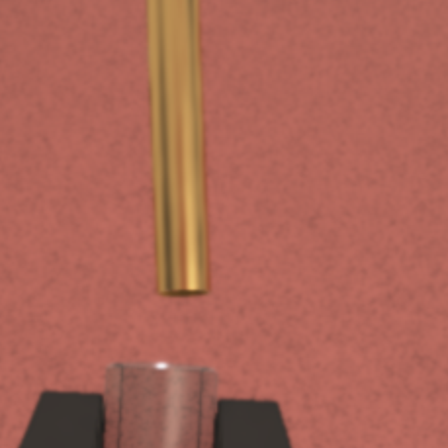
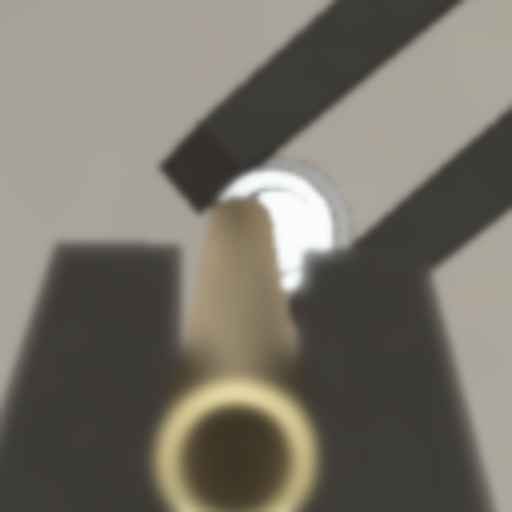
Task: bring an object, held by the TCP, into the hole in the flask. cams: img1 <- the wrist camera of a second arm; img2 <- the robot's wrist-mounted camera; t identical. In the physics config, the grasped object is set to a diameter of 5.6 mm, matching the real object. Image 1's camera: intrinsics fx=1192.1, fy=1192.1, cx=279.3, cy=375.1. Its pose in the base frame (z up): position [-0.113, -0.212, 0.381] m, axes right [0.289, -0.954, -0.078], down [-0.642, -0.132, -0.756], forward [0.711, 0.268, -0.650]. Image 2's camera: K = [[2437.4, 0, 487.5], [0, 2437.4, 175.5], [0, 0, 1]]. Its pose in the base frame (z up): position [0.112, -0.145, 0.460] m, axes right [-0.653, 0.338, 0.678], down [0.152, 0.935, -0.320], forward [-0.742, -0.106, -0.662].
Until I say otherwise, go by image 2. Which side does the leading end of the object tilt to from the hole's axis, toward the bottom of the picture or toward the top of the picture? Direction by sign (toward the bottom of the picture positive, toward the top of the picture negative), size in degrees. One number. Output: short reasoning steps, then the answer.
Leading end at (242, 226)
50 mm back along its center line: (240, 290)
If it were straight, that would be at (217, 224)
The difference has a component of 65.4 px toward the bottom of the picture
At about 15.81 px/mm, that's 65.4 / 15.81 = 4.1 mm
Its rear end leans asin(4.1 / 50) = 5° that way, so its leading end points toward the top of the picture
Answer: -5
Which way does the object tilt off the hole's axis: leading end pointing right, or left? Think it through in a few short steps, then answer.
Leading end at (242, 226)
50 mm back along its center line: (240, 290)
If it were straight, that would be at (217, 224)
The difference has a component of 22.9 px right
At about 15.88 px/mm, that's 22.9 / 15.88 = 1.4 mm
Its rear end leans asin(1.4 / 50) = 2° that way, so its leading end points left
Answer: Left
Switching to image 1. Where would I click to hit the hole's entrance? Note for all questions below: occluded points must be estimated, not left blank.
(162, 366)
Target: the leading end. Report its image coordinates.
(183, 293)
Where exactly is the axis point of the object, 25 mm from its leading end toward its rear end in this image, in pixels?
(174, 51)
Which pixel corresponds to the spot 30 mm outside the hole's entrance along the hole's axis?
(176, 68)
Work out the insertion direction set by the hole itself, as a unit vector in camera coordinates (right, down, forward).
[-0.04, 1.00, -0.06]
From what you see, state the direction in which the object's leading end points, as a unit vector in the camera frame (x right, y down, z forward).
[0.04, 1.00, -0.08]
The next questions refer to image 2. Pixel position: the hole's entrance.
(271, 231)
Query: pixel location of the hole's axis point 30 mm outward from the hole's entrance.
(263, 231)
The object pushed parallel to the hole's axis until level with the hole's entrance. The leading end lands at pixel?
(244, 226)
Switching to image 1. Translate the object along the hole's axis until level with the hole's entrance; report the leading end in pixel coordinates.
(180, 368)
